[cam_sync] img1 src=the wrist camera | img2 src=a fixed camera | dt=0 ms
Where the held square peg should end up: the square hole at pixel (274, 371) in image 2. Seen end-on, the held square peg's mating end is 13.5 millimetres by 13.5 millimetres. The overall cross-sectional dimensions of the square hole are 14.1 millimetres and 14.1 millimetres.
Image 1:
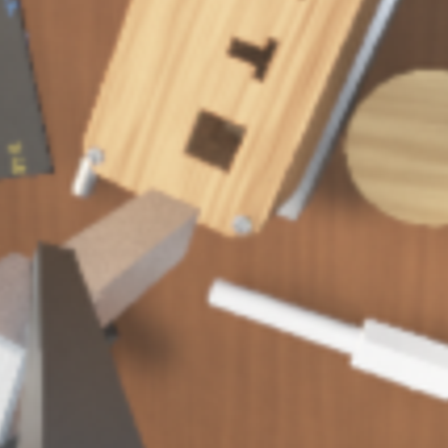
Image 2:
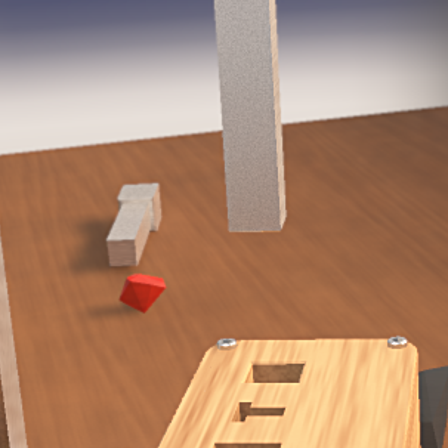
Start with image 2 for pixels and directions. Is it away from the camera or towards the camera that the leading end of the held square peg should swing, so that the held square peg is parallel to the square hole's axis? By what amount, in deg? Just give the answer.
0°
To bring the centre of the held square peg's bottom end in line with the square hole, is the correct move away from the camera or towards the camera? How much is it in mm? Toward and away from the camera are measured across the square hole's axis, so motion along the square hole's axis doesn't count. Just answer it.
13.5 mm towards
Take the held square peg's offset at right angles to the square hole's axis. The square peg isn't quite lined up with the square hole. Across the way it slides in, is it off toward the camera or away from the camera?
away
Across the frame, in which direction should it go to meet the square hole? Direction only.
right
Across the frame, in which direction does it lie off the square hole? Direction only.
left
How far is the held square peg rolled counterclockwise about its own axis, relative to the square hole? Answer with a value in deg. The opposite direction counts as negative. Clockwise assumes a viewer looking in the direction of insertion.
2
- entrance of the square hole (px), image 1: (215,141)
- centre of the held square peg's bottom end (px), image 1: (168,221)
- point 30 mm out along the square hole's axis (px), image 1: (180,163)
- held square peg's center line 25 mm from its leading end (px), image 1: (130,250)
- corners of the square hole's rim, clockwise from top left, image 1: (201,108), (247,128), (229,174), (183,153)
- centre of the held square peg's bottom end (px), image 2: (257,225)
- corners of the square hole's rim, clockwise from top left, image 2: (252,362), (304,361), (297,382), (243,382)
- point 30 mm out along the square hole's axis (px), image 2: (267,262)
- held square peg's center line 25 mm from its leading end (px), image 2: (252,131)
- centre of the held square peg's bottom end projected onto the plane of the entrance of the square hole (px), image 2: (266,354)
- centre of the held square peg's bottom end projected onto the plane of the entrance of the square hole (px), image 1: (211,188)
